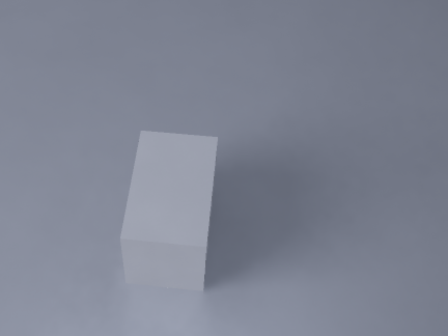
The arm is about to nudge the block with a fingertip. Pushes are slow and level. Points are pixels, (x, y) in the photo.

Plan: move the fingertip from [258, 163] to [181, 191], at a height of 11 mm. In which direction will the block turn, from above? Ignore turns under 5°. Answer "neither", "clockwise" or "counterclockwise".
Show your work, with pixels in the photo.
In the photo, it goes mostly left.
The center of mass is at [171, 210]. Projected to the push's height, it's at [171, 222].
The push's line passes above the center of mass.
Pushing left, above the center of mass, turns it counterclockwise.
Answer: counterclockwise
